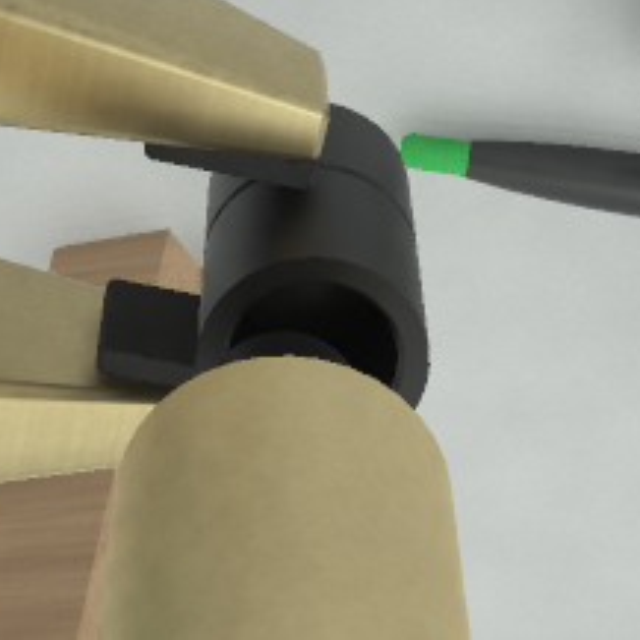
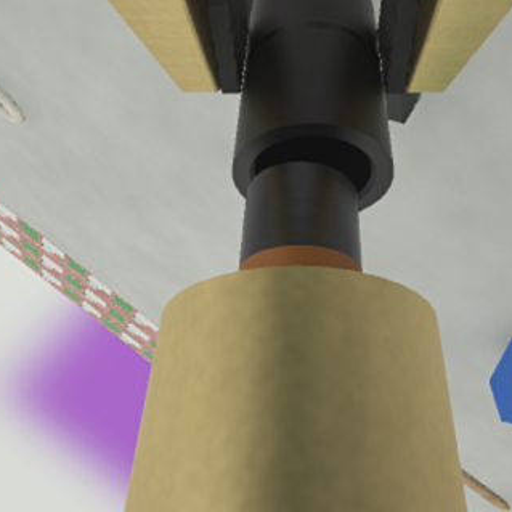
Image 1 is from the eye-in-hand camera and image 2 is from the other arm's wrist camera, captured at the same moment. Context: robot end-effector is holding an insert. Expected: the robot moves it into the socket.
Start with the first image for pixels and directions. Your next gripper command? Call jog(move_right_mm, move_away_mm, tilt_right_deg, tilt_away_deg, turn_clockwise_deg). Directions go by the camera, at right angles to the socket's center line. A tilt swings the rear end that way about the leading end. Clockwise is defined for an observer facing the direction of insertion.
jog(2.4, -0.6, 0, 0, 0)
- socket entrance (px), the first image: (313,361)
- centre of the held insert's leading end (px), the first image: (283,395)
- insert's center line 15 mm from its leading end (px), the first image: (283,509)
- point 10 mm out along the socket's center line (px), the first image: (314,432)
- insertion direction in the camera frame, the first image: [0.00, -0.30, 0.95]
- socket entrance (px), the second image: (312,177)
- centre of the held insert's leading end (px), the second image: (301,194)
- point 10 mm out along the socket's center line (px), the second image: (312,256)
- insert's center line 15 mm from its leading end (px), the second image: (299,335)
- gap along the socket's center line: 3.8 mm
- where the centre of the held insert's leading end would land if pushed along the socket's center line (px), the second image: (302,165)
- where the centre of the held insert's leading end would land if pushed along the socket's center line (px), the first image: (283,369)
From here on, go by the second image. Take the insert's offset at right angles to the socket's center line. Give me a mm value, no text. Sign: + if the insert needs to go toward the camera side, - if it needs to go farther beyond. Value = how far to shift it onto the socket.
-2.2
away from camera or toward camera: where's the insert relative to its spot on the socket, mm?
toward camera, 2.2 mm
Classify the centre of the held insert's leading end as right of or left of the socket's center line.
left
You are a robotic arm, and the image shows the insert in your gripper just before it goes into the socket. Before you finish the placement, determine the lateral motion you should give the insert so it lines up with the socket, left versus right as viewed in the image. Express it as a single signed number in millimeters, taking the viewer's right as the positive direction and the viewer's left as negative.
+1.2 mm
